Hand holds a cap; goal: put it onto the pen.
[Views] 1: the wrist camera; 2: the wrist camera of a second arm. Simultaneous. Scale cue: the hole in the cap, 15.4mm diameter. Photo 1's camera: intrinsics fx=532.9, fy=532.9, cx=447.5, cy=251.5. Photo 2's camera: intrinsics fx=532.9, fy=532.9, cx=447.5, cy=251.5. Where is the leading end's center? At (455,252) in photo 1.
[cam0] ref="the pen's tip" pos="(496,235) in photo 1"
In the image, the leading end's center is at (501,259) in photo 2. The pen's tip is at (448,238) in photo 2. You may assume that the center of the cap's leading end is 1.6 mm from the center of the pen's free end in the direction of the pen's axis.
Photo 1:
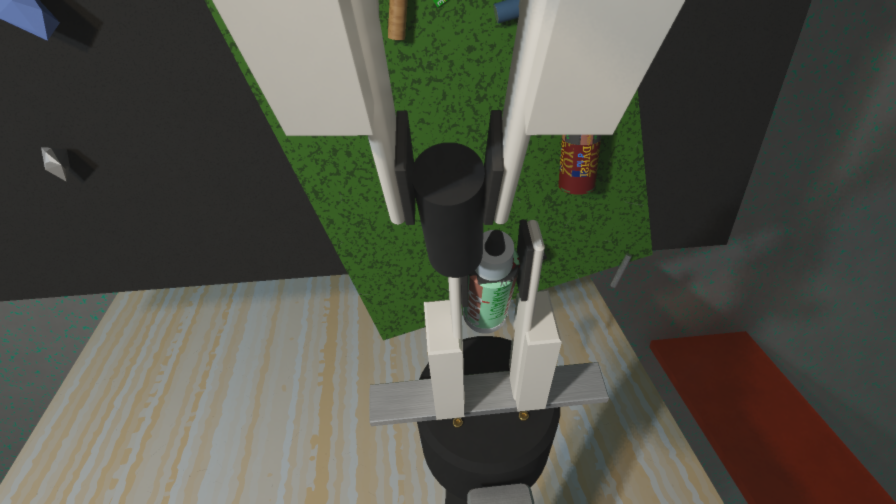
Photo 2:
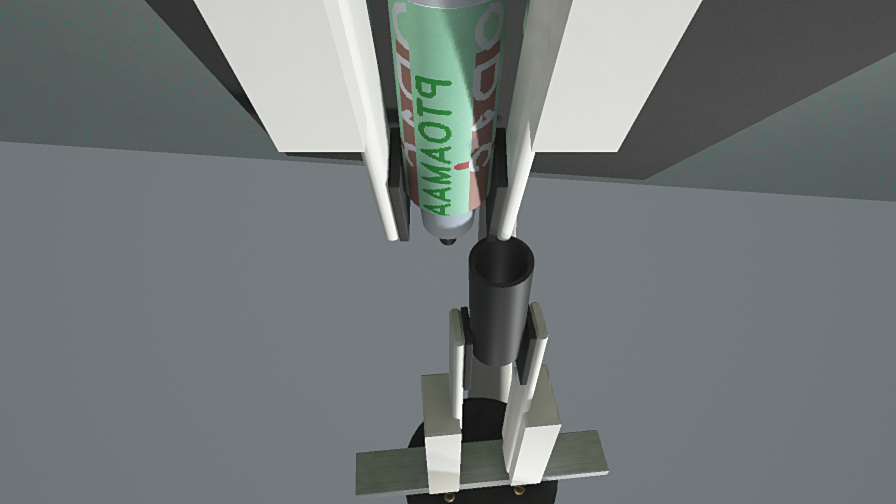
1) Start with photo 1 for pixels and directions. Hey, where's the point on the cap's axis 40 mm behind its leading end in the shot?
(449,190)

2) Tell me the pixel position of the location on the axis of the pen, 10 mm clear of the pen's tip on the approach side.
(498,221)

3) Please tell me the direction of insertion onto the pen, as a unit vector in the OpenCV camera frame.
[0.01, 0.43, 0.90]

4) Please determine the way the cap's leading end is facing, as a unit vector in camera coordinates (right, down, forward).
[0.05, 0.40, 0.92]

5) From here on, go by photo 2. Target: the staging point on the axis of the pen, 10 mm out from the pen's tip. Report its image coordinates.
(448,259)

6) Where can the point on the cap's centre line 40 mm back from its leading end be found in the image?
(496,330)

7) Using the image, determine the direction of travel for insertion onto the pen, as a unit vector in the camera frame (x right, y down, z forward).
[0.00, -0.58, -0.82]

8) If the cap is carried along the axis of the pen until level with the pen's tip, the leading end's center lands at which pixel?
(501,256)

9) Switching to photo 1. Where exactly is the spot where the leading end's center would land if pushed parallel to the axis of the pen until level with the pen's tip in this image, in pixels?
(455,254)

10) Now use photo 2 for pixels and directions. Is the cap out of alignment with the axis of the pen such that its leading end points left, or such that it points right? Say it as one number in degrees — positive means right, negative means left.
-2

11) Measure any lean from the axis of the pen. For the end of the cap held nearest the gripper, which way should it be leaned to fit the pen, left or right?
left

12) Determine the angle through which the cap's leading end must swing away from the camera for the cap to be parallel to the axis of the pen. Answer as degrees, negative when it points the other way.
-1

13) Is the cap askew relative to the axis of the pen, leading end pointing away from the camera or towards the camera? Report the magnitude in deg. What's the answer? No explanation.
Away, 1°

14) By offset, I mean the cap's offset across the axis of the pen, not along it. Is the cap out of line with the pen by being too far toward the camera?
Yes

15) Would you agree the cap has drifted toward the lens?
Yes
